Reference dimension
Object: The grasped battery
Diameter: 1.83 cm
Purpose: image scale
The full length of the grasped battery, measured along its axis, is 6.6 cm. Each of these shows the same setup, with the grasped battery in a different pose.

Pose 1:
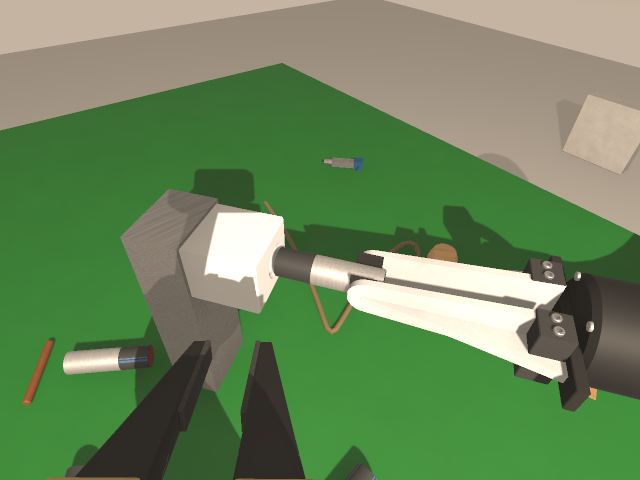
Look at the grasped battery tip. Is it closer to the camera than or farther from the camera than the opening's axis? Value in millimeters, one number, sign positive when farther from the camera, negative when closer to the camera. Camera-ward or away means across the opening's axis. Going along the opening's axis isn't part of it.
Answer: 0.0
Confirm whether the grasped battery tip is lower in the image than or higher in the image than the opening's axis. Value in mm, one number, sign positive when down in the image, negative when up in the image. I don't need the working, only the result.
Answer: 0.0
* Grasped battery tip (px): [278, 261]
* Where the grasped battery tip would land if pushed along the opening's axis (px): [275, 260]
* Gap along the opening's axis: 2.0 mm

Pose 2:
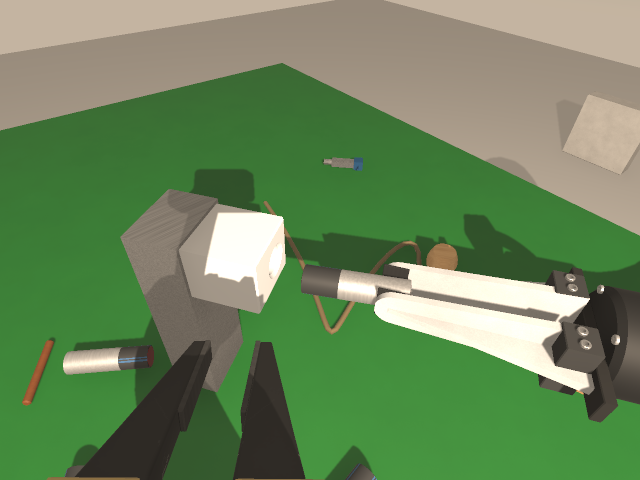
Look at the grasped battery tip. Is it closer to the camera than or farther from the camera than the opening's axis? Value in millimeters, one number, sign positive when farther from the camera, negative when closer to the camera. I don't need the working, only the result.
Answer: 8.0
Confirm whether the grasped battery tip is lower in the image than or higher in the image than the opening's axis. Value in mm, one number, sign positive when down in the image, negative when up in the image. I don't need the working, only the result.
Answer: 6.9
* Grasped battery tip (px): [304, 278]
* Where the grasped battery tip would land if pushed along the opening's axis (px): [276, 272]
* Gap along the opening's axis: 18.2 mm

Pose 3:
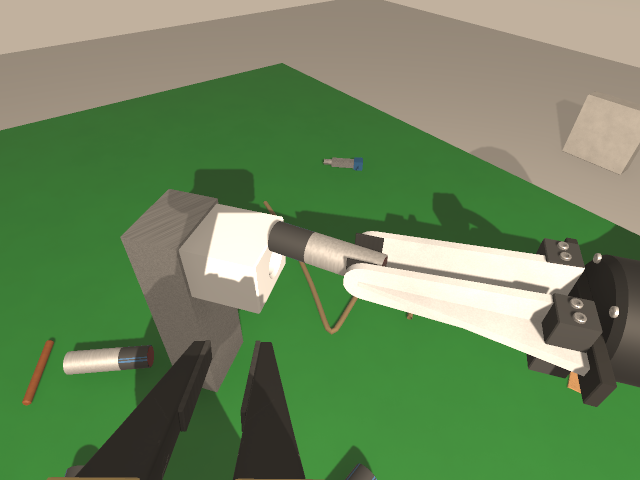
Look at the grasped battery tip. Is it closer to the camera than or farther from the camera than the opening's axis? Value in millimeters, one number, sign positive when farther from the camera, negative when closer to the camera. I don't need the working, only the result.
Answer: -15.9
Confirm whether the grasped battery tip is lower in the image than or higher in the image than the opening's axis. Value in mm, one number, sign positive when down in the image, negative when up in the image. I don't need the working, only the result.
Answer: -14.2
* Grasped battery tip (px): [275, 236]
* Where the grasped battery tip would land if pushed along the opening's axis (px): [273, 235]
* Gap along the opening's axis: 1.3 mm

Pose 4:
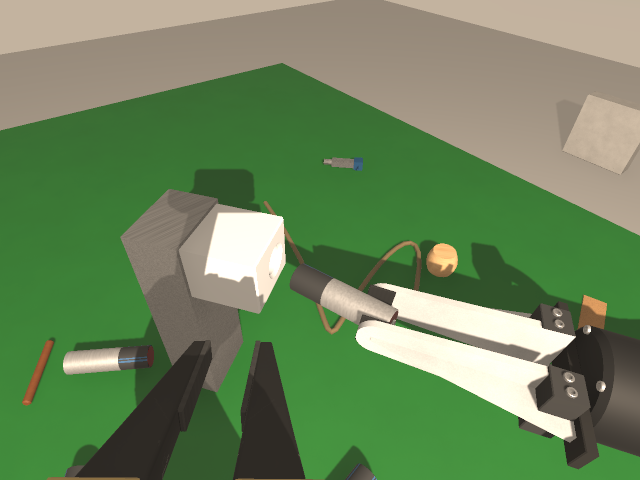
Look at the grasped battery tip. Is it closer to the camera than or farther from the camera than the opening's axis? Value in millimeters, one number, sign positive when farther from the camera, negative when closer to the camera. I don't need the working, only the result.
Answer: 8.1
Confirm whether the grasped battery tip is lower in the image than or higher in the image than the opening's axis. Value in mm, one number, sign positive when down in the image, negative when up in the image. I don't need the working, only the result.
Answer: 6.6
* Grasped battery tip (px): [297, 276]
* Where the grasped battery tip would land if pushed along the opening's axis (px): [277, 271]
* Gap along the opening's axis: 13.9 mm

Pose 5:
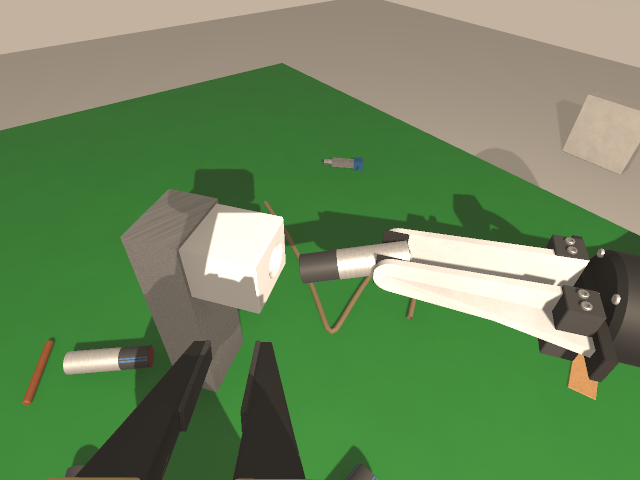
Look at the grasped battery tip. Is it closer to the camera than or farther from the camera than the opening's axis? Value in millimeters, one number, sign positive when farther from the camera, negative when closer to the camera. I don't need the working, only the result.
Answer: 2.0
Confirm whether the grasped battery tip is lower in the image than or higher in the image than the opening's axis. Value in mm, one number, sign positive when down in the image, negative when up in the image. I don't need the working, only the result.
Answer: 1.6
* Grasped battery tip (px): [301, 269]
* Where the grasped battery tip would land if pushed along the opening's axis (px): [276, 263]
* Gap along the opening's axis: 16.6 mm

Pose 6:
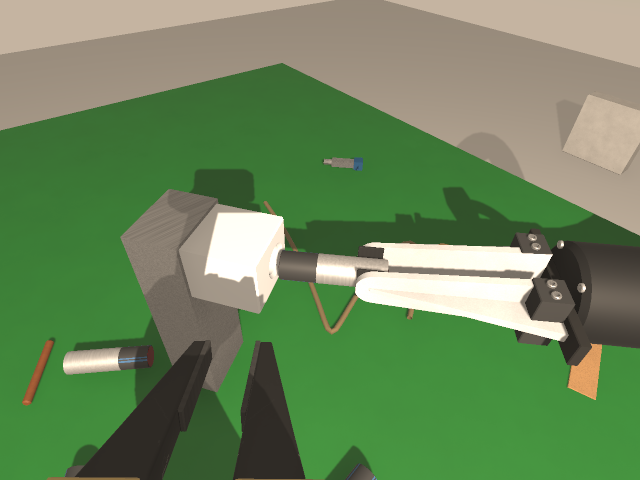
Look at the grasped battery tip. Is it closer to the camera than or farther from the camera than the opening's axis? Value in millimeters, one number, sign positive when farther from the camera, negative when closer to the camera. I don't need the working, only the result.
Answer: 1.8
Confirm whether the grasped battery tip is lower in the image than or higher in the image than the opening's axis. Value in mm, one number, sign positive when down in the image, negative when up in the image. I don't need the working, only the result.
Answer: 1.7
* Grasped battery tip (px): [281, 264]
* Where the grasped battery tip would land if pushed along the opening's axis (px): [276, 263]
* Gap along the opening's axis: 3.4 mm

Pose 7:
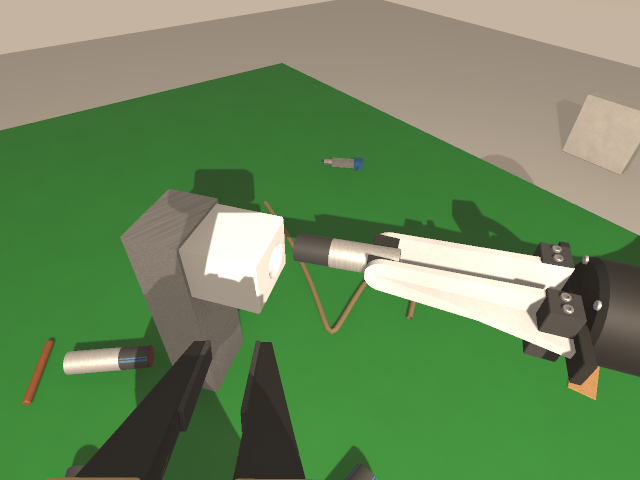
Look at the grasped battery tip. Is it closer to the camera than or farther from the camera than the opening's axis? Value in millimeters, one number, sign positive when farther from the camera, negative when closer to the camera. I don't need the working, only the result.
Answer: 11.0
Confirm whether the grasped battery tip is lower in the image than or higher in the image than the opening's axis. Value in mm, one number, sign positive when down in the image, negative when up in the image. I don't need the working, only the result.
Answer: -11.2
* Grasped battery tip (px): [296, 246]
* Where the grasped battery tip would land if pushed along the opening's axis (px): [284, 244]
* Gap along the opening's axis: 8.4 mm

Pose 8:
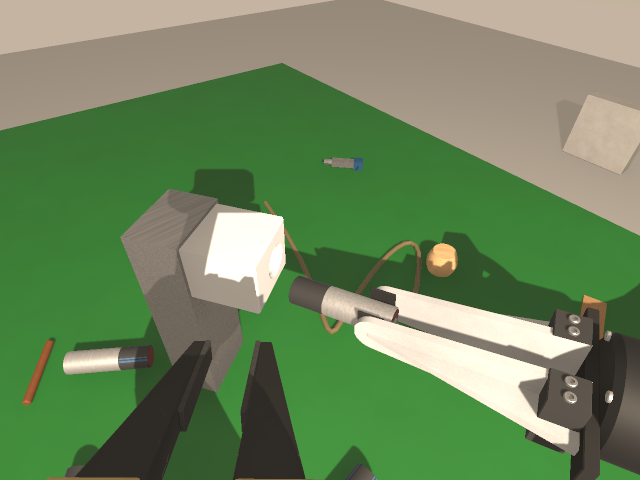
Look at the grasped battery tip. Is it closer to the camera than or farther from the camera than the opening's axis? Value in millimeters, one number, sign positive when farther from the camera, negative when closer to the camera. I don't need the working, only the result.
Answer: 11.6
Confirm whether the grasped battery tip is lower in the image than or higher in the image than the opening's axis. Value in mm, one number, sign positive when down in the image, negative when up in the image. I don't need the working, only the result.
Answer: 14.6
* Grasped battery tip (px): [295, 289]
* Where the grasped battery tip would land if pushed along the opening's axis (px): [275, 284]
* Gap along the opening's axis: 13.7 mm
